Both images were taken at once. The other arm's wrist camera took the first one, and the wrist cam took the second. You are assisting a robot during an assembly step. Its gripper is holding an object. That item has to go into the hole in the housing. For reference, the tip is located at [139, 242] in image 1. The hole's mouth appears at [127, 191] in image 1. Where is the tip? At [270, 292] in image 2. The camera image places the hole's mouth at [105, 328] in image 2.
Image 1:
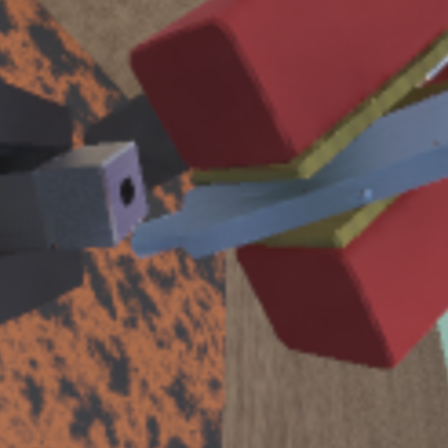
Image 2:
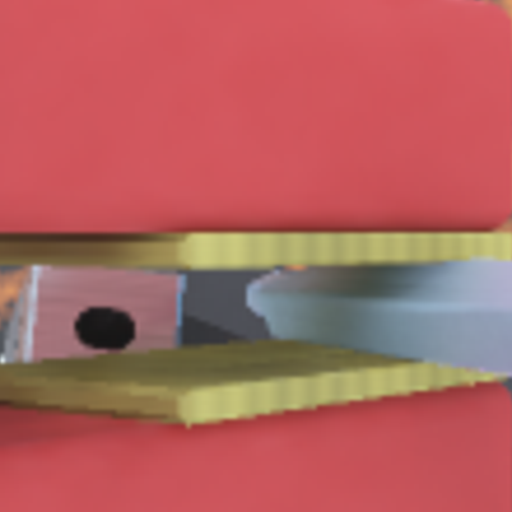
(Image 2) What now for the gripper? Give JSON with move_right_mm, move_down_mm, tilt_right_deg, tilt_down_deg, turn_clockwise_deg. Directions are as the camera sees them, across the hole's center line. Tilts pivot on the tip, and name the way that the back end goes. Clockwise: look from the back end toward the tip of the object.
{"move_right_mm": -11.0, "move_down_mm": 2.2, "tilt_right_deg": -9, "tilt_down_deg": -16, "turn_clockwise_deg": 30}
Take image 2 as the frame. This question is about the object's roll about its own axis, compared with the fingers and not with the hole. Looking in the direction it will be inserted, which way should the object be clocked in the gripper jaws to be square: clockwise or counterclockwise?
Clockwise
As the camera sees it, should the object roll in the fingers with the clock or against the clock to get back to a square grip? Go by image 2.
with the clock
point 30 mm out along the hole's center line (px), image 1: [381, 168]
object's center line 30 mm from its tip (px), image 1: [401, 150]
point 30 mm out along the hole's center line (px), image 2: [184, 196]
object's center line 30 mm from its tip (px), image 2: [472, 311]
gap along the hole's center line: 5.0 mm
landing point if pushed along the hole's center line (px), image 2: [254, 310]
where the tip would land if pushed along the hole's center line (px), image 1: [96, 244]
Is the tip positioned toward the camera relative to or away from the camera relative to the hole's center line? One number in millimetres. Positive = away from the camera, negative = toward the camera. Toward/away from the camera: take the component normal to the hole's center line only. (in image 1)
-9.7
